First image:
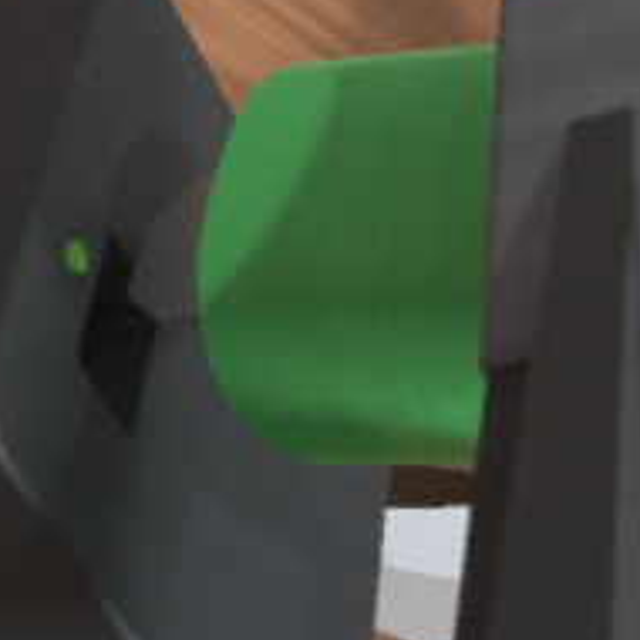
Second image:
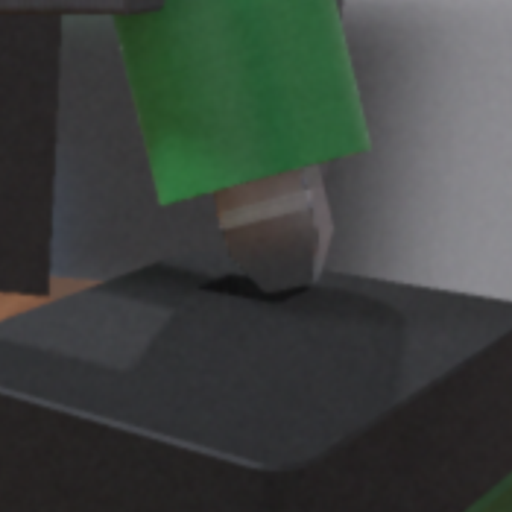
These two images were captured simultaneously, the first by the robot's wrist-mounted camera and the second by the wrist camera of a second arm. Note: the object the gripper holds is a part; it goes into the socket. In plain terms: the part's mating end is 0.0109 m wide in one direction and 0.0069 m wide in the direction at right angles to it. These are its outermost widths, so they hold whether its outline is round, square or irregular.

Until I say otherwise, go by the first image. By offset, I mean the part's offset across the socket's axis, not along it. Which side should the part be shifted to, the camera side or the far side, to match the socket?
The camera side, 4.5 mm.
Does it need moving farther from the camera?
No.
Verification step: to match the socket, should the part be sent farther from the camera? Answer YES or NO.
NO
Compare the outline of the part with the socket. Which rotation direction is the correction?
Clockwise
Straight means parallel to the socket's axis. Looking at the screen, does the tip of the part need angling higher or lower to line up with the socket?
Lower
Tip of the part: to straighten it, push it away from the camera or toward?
Toward
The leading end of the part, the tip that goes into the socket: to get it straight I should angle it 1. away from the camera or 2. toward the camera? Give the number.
2
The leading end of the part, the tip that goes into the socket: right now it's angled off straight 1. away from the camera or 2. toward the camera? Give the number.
1
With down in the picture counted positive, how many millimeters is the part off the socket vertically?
-3.3 mm
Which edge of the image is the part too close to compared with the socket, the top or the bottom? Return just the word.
top
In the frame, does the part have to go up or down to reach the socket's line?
It has to go down in the frame.
